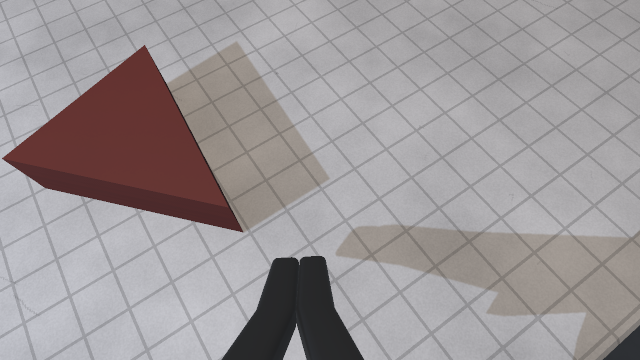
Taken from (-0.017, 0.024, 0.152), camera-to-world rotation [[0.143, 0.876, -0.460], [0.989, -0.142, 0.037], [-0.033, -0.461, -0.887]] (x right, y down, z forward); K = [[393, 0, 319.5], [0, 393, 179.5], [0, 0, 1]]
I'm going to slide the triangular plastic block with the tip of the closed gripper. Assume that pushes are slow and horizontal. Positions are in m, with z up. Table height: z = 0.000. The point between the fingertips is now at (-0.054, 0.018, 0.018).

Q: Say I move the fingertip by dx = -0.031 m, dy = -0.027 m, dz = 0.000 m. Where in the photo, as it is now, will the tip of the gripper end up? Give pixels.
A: (218, 198)

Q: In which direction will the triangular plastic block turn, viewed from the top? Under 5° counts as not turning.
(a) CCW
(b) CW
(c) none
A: c
